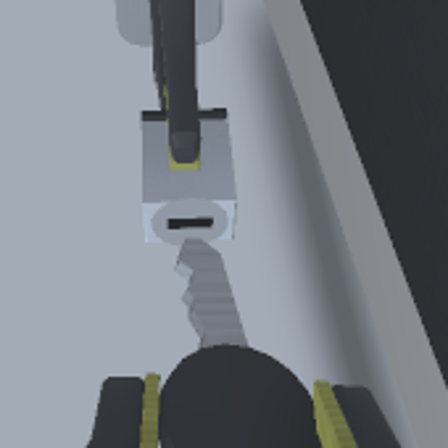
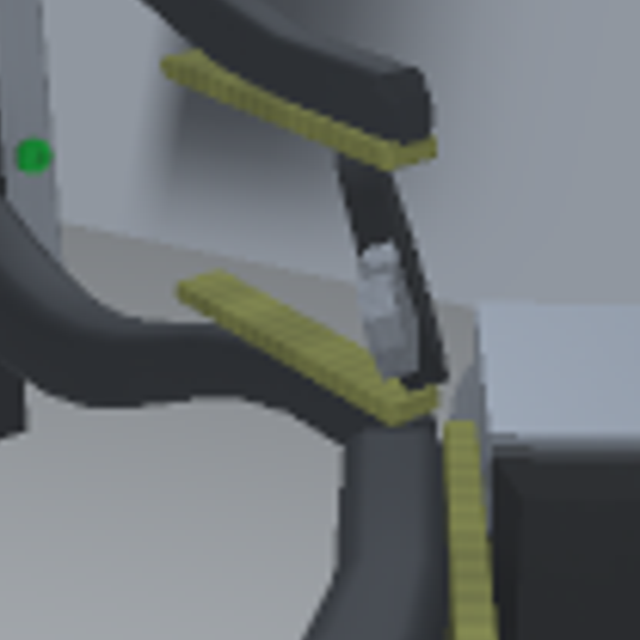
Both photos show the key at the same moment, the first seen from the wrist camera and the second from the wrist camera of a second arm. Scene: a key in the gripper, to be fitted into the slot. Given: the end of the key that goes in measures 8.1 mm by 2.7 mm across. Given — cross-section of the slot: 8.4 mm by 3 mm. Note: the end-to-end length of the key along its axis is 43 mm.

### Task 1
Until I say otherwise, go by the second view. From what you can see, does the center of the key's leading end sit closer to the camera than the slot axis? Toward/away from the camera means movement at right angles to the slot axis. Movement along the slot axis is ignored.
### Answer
yes
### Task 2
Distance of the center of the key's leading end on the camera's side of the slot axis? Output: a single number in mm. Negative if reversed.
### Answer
2.0
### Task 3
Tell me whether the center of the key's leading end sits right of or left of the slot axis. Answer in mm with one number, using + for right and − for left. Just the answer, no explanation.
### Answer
-11.4
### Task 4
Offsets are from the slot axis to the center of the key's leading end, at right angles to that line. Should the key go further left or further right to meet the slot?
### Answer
right
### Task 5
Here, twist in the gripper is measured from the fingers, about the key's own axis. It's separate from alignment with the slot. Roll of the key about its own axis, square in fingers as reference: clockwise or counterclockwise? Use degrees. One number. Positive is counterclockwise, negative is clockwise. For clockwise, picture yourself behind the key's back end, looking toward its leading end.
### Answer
-16
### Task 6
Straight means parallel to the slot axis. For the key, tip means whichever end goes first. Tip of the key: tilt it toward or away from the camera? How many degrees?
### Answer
Away, 10°
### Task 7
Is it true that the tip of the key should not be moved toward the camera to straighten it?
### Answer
Yes
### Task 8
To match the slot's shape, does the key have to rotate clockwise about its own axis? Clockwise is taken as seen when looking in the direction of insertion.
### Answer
no
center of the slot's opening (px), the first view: (190, 223)
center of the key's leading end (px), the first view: (190, 243)
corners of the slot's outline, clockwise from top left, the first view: (166, 218), (213, 217), (212, 227), (167, 229)
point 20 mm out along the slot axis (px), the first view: (195, 315)
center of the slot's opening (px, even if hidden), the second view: (556, 420)
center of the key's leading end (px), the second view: (383, 332)
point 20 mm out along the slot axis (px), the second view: (536, 314)
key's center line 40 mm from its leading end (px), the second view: (394, 248)
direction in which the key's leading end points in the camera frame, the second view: [0.01, 0.09, -1.00]
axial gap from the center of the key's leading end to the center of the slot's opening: 13.5 mm
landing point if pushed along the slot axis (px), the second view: (381, 406)
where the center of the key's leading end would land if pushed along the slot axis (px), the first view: (186, 180)
